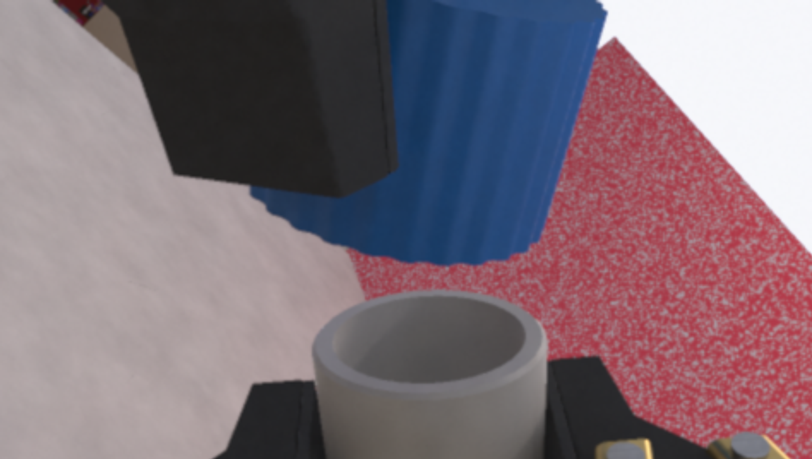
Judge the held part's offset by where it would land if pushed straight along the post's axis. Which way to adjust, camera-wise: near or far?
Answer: Far.

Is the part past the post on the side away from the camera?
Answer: No

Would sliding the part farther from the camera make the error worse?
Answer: No

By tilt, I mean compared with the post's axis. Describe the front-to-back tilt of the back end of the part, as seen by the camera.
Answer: Leaning toward the camera

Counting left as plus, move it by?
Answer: -2.9 mm

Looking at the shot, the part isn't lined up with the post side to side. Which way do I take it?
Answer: Right

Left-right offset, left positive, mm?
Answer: 2.9 mm

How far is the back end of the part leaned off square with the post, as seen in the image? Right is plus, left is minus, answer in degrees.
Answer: 13°
